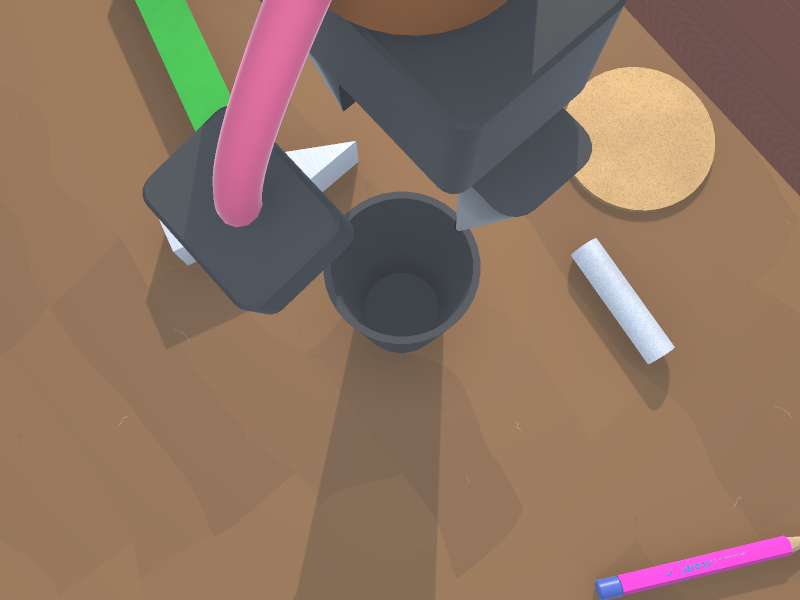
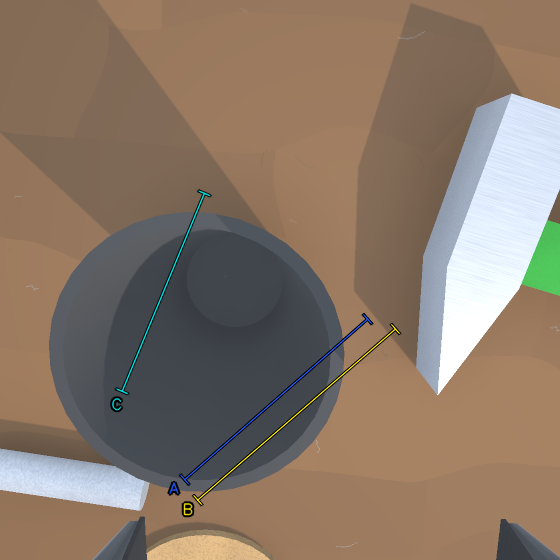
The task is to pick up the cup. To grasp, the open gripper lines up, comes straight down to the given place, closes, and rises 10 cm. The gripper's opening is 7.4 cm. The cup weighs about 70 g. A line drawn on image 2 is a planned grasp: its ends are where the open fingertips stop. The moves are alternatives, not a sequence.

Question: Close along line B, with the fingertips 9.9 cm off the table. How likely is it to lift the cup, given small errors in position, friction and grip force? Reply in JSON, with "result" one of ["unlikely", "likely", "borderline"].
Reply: {"result": "unlikely"}

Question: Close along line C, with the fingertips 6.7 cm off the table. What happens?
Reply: It's held firmly, and lifts cleanly.
